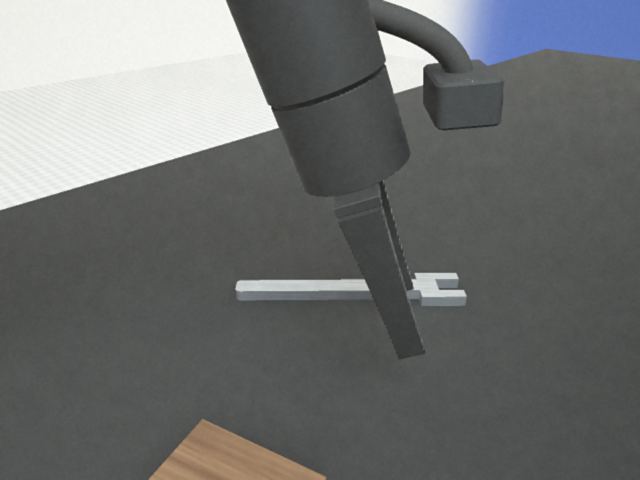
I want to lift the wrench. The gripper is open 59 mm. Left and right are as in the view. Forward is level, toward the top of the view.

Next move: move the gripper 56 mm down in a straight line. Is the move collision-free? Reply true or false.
false
